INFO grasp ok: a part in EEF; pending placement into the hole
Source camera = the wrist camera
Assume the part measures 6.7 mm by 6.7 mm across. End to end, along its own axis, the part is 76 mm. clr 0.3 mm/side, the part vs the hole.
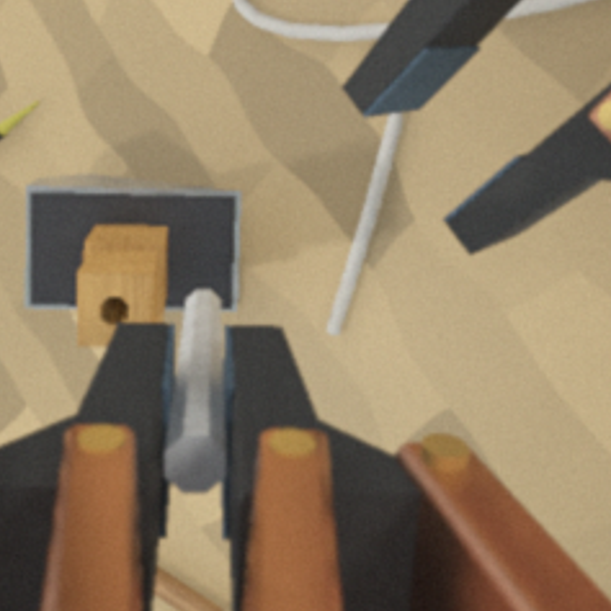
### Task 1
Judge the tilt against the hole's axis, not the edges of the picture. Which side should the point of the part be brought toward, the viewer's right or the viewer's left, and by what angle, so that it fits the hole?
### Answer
The viewer's left, 2°
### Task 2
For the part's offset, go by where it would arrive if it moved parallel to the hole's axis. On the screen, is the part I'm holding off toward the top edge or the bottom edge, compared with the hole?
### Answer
top
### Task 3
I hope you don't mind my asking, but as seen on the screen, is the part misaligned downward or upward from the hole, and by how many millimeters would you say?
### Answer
Upward, 12.0 mm
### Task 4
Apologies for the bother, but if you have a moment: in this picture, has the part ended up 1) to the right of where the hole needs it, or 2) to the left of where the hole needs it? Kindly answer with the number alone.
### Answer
1
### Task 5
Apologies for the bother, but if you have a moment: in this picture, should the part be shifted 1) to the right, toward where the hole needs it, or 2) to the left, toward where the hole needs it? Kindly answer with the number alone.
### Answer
2
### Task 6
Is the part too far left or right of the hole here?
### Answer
right
